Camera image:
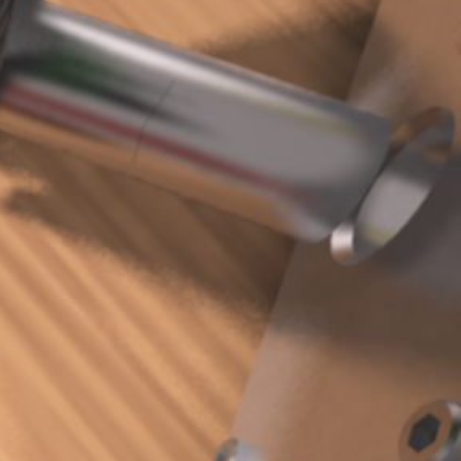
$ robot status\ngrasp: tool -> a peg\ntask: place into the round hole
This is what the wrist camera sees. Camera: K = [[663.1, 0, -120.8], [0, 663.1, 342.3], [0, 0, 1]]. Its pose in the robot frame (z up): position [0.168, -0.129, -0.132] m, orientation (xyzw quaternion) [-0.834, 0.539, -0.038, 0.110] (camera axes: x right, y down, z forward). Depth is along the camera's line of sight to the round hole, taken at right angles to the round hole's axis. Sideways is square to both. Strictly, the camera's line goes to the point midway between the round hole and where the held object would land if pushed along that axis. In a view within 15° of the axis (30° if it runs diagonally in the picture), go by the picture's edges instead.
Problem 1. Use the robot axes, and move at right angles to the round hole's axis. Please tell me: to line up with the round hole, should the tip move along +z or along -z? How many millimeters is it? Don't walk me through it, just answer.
+z, 0.5 mm
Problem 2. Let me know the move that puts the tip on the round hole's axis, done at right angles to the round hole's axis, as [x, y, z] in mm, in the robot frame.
[0.8, 0.0, 0.5]
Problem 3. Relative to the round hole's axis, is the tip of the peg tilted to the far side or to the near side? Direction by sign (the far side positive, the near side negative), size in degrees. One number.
0
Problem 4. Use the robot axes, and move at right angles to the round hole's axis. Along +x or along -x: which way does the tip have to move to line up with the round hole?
+x
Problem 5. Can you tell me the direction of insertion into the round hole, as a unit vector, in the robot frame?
[0.00, -1.00, 0.00]
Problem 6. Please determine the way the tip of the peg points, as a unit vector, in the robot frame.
[0.00, -1.00, 0.00]
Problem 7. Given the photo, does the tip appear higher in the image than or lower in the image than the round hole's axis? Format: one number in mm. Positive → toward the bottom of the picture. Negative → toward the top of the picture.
1.0
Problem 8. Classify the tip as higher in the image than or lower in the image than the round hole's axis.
lower
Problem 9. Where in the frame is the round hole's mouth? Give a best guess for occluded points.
(386, 188)
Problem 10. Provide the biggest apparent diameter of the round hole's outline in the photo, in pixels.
159 px
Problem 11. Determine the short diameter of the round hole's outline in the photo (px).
56 px
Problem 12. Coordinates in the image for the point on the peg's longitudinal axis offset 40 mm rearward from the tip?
(21, 67)
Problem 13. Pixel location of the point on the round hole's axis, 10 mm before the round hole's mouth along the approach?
(300, 157)
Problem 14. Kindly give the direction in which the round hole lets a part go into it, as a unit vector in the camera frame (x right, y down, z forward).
[0.91, 0.40, -0.14]
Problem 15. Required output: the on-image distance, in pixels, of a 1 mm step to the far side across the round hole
3.6
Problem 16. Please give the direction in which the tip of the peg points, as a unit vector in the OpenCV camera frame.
[0.91, 0.40, -0.14]
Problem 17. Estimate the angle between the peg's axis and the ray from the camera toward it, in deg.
71°
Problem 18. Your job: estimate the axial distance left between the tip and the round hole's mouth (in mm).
4.5 mm
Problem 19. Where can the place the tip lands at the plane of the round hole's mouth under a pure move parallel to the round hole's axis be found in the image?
(381, 196)
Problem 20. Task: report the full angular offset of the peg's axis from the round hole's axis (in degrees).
0°
